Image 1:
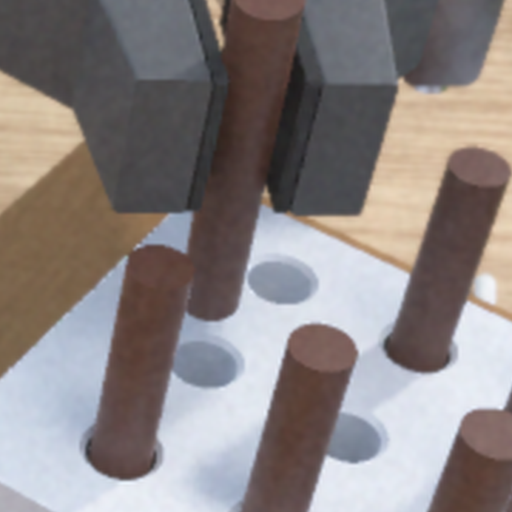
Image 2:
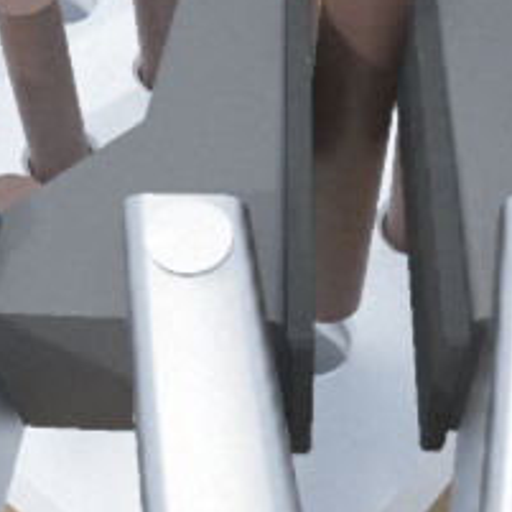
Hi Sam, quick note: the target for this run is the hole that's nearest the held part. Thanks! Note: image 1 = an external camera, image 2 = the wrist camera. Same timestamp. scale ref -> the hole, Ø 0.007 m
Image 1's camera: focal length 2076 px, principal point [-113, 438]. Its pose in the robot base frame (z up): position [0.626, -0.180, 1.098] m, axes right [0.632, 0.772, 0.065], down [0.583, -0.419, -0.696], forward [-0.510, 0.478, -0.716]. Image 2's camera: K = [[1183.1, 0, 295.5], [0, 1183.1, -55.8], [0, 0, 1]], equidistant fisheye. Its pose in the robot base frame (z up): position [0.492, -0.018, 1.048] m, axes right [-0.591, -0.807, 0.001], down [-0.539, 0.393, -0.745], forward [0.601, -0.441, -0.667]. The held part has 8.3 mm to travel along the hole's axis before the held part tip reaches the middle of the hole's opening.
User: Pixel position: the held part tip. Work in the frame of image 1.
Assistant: [209, 297]
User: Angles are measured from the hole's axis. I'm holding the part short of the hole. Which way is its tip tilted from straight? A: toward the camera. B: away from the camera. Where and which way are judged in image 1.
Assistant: B
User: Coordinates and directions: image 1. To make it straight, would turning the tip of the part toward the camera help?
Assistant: Yes
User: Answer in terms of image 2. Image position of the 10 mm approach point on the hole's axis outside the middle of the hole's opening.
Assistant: [314, 281]
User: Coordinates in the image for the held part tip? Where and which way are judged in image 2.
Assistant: [325, 295]
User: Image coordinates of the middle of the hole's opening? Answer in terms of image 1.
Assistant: [204, 360]
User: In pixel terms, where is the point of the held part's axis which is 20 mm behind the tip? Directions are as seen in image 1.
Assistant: [236, 159]
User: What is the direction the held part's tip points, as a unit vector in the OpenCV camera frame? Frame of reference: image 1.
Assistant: [0.00, 0.58, 0.82]
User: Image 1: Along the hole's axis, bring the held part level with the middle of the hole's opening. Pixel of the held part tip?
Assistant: [194, 357]
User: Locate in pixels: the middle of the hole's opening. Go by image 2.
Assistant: [312, 338]
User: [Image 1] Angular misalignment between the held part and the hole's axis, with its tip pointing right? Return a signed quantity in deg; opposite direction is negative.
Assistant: +1.3
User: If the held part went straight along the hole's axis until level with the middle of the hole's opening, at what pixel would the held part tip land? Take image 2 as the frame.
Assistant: [323, 342]
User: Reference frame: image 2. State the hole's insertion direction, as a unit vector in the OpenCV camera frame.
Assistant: [0.00, 0.75, 0.67]
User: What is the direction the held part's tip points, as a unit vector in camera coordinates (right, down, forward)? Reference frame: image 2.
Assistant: [-0.07, 0.83, 0.55]
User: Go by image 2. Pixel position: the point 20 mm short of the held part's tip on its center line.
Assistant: [350, 120]
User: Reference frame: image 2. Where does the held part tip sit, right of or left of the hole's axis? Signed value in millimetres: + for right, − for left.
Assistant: +1.0
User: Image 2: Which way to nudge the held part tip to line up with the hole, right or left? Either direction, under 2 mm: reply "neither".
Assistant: neither
